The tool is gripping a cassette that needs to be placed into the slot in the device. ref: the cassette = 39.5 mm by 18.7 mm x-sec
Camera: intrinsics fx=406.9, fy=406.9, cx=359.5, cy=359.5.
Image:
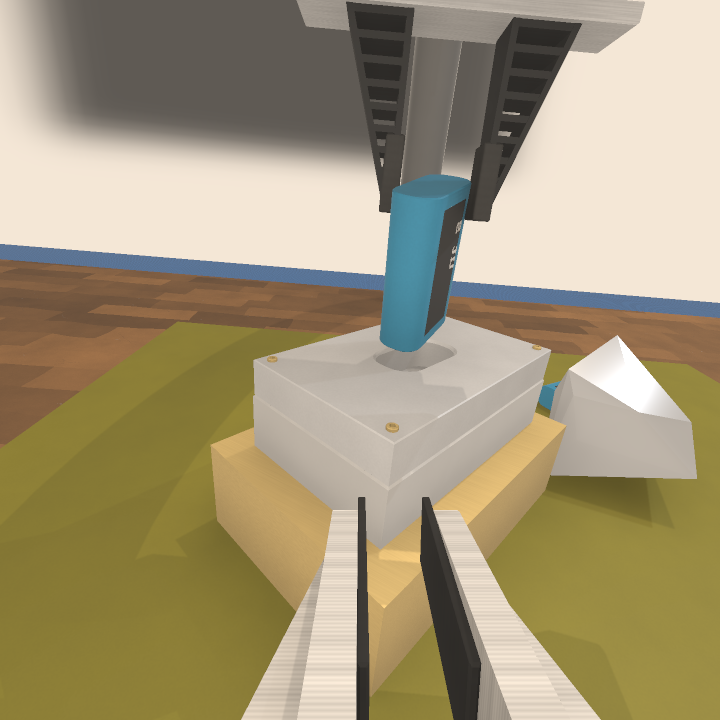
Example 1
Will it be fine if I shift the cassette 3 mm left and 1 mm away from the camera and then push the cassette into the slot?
Not yet. That move goes the wrong way. Tilt the cassette's back end 12° away from the camera, pivoting on its tip. Roll it 13° clockwise, as seen from its back end. Shift the cassette 3 mm right and 1 mm away from the camera. Then slide it straight in.

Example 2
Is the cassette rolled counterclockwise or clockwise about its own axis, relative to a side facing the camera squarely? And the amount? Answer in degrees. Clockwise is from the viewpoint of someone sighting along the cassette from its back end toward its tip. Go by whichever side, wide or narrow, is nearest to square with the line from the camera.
22° clockwise

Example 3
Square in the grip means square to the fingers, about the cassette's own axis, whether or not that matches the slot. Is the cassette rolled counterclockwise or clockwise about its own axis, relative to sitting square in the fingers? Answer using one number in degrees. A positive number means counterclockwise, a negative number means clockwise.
-29

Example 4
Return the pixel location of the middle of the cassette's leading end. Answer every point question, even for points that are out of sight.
[413, 328]

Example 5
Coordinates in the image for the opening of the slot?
[416, 353]

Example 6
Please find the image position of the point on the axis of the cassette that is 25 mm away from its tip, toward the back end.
[420, 277]

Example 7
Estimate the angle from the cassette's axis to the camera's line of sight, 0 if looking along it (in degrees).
59

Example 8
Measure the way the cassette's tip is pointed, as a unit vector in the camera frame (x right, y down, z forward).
[-0.04, 0.81, 0.59]

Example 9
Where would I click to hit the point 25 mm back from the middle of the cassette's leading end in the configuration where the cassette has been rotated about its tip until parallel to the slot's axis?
[421, 273]

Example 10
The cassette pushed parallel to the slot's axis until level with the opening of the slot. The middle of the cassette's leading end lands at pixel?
[410, 353]

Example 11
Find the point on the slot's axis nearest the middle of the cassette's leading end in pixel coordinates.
[420, 328]
